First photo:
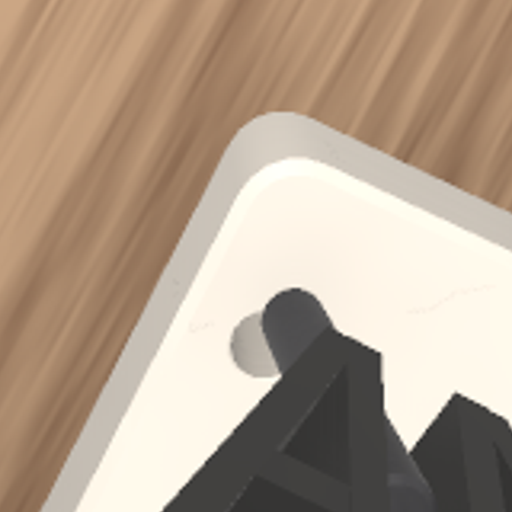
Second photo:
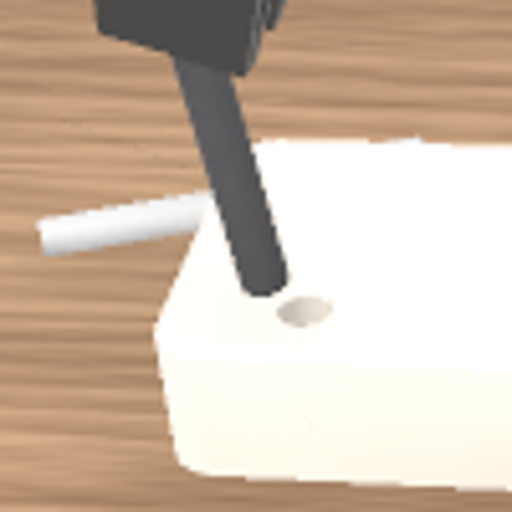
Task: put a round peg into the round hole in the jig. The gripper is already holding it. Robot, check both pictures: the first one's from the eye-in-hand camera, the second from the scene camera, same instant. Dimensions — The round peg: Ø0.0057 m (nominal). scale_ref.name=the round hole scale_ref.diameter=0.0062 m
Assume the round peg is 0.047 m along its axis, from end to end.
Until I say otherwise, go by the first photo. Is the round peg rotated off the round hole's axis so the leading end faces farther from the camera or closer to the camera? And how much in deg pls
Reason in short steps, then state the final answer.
If it were straight, the round peg would be seen about 22° from end-on
It's seen about 17° from end-on
Its tail end leans 22 - 17 = 5° closer to the camera, so its leading end points farther from the camera
Answer: farther, 5 degrees
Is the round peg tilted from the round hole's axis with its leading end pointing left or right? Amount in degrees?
left, 4 degrees
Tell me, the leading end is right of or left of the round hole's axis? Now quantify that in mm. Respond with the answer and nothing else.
right, 2.9 mm
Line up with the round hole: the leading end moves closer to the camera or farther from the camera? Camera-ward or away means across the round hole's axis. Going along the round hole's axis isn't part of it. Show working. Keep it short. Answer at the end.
The first photo: leading end at [292, 319], round hole at [265, 346]
The second photo: leading end at [266, 285], round hole at [304, 309]
Let g be the gap along the axis, d the offset away from the first photo's camera, and s the offset to the right in the first photo
s ≈ 2.9 mm
In the first photo it looks -1.8 mm out along the axis: 0.38 g + 0.92 d - 0.02 s = -1.8
In the second photo it looks 3.3 mm out along the axis: 0.82 g + 0.2 d + 0.54 s = 3.3
Solving: g = 2.9 mm, d = -3.1 mm
Answer: farther
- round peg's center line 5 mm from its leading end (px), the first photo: [300, 334]
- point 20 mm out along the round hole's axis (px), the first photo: [282, 446]
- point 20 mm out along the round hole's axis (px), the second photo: [283, 161]
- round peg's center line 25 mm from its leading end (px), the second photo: [210, 97]
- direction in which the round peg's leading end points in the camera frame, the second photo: [0.18, 0.79, 0.59]
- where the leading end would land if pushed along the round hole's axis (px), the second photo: [269, 306]
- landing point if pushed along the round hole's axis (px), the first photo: [289, 306]
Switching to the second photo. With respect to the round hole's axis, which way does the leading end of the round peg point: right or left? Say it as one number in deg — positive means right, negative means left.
7
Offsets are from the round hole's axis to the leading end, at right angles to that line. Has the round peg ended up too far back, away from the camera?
Yes
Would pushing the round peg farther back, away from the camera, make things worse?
Yes
